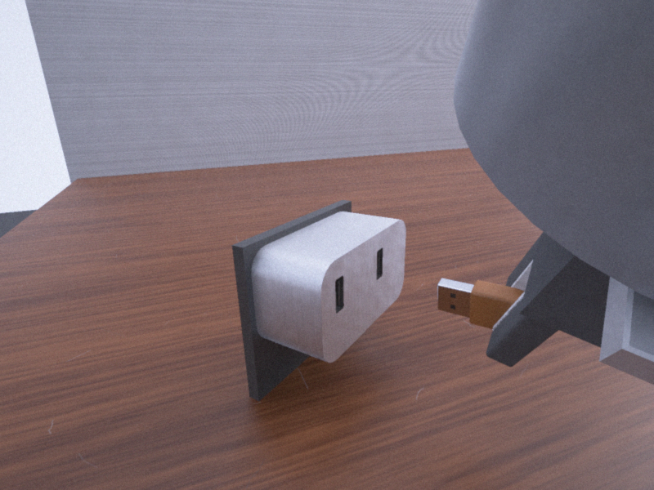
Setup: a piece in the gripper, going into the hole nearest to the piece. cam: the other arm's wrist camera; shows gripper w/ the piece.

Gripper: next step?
Twist the piece 13.7° clockwise, as seen from its tail end. Move the piece 6.5 mm up in the image and 3.1 mm away from the camera. Then guide it straight in.

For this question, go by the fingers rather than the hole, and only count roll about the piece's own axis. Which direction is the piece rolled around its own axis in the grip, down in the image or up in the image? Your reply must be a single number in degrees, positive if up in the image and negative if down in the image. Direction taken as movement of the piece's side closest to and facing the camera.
+16.6

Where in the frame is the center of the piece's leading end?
(439, 294)

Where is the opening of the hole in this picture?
(379, 263)

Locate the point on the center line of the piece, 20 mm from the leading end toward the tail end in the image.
(496, 307)

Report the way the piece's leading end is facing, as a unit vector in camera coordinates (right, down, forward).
[-0.84, -0.17, 0.52]

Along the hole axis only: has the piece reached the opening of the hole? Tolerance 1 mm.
no

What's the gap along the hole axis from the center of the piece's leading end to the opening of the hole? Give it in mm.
27.2 mm

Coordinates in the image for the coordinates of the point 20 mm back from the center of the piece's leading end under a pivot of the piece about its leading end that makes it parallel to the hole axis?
(496, 307)

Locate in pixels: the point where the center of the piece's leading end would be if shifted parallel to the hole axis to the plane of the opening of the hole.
(373, 278)
